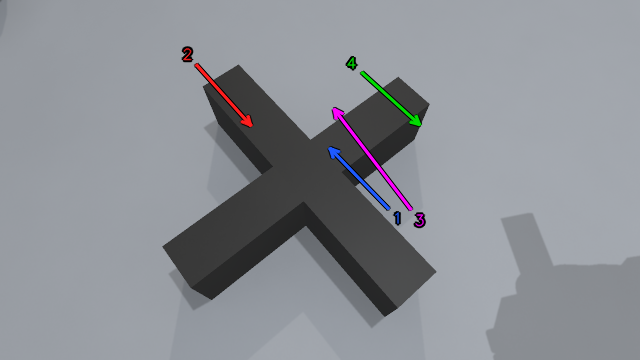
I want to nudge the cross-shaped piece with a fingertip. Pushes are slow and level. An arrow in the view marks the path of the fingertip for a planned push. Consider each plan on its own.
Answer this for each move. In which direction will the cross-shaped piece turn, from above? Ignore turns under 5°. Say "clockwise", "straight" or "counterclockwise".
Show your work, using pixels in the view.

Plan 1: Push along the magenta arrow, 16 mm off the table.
Center of mass: (308, 184)
Path: (410, 209) to (334, 109)
Looking along the push, its line passes 32 mm right of the center of mass.
Pushing on the right turns it counterclockwise.
Answer: counterclockwise

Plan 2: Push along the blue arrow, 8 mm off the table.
Center of mass: (308, 184)
Path: (388, 208) to (330, 148)
Looking along the push, its line passes 22 mm right of the center of mass.
Pushing on the right turns it counterclockwise.
Answer: counterclockwise
